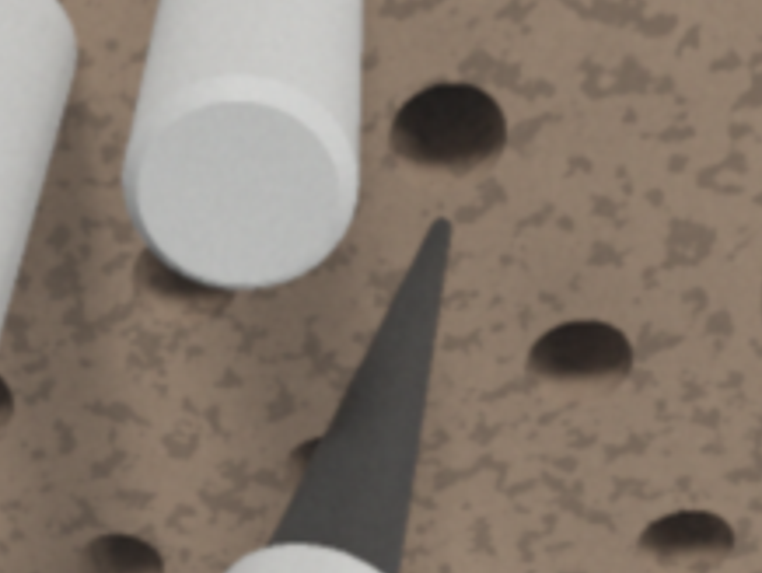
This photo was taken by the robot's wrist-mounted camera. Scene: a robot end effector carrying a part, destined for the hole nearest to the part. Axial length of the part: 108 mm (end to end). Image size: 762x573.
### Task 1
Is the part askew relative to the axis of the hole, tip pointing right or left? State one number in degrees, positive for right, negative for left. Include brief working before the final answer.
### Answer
Tip at [441, 227]
30 mm back along its center line: [381, 413]
If it were straight, that would be at [450, 435]
The difference has a component of 67.3 px left
At about 12.86 px/mm, that's 67.3 / 12.86 = 5.2 mm
Its back end leans asin(5.2 / 30) = 10° that way, so its tip points right
Answer: 10

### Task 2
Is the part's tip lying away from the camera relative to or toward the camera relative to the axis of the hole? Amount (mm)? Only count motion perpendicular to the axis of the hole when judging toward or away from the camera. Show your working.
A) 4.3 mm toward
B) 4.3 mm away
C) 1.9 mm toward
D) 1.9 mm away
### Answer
Tip at [441, 227], hole at [447, 137]
Gap along the axis ≈ 8.4 mm
Pushed straight in, it lands at [439, 180]
Its miss has a component of 41.1 px away from the camera
Scale that way ≈ 9.66 px/mm
Offset = 41.1 / 9.66 = 4.3 mm
Answer: B

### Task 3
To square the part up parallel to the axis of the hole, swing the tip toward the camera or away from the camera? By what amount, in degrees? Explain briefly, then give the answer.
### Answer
Tip at [441, 227]
30 mm back along its center line: [381, 413]
If it were straight, that would be at [450, 435]
The difference has a component of 23.1 px toward the camera
At about 9.99 px/mm, that's 23.1 / 9.99 = 2.3 mm
Its back end leans asin(2.3 / 30) = 4° that way, so its tip points away from the camera
Answer: Toward, 4°

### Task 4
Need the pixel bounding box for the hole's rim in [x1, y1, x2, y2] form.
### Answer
[388, 81, 507, 190]

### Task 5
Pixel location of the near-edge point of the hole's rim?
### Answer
[444, 82]

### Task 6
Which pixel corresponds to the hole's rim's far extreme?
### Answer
[449, 190]
